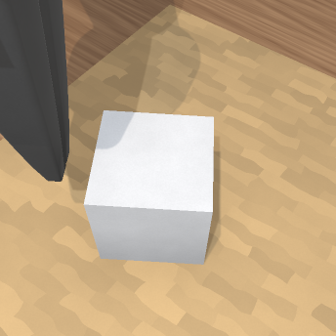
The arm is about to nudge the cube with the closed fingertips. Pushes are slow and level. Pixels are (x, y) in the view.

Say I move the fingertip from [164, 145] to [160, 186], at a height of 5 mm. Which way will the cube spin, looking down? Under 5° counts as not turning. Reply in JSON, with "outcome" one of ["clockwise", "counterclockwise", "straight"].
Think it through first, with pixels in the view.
In the view, it goes mostly down.
The center of mass is at [155, 190]. Projected to the push's height, it's at [156, 212].
The push's line passes through the center of mass.
Pushing down, through the center of mass, slides it with almost no turn.
Answer: {"outcome": "straight"}
